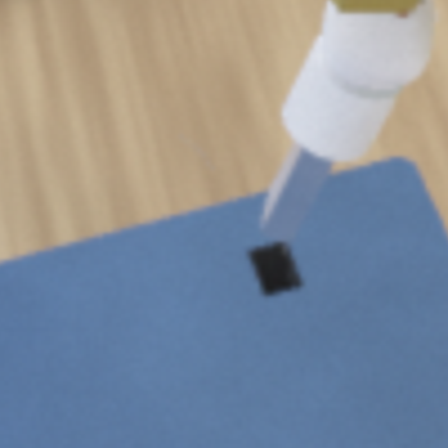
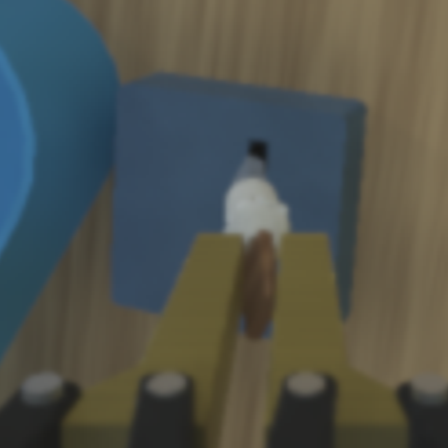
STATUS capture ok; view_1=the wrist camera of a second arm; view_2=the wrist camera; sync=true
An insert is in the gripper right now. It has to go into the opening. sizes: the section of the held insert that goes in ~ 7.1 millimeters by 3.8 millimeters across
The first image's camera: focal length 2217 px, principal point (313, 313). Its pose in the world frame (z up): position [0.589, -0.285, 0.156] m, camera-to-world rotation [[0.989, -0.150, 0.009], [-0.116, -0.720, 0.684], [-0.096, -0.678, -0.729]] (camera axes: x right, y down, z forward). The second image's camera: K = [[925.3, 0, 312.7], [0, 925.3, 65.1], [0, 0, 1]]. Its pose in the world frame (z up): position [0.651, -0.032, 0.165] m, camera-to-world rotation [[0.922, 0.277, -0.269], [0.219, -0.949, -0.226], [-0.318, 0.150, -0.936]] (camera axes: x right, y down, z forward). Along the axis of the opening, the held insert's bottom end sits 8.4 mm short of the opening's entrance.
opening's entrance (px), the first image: (275, 268)
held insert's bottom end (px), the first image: (278, 219)
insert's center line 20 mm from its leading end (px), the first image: (342, 97)
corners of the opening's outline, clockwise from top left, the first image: (250, 251), (284, 242), (300, 285), (266, 294)
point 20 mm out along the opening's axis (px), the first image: (255, 142)
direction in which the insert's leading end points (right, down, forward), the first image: [-0.36, 0.63, 0.69]
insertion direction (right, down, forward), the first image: [0.10, 0.68, 0.73]
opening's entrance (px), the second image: (257, 157)
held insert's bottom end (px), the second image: (248, 170)
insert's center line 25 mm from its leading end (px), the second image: (253, 223)
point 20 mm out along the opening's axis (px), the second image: (222, 180)
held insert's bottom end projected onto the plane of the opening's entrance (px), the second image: (262, 161)
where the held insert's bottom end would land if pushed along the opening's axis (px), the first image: (286, 270)
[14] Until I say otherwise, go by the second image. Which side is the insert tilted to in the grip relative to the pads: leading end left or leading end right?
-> left
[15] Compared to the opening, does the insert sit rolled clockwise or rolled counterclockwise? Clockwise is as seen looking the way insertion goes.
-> clockwise
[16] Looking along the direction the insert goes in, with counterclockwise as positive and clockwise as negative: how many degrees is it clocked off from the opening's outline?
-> -24°
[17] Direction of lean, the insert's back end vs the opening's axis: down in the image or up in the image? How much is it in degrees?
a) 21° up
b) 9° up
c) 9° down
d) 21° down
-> c
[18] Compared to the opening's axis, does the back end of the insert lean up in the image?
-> no
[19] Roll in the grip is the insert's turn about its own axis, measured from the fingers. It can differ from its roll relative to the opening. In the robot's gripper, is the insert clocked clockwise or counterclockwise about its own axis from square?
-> clockwise
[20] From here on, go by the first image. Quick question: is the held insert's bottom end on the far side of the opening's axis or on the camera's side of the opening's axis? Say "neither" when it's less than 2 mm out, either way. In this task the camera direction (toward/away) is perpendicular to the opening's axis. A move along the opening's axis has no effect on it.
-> neither
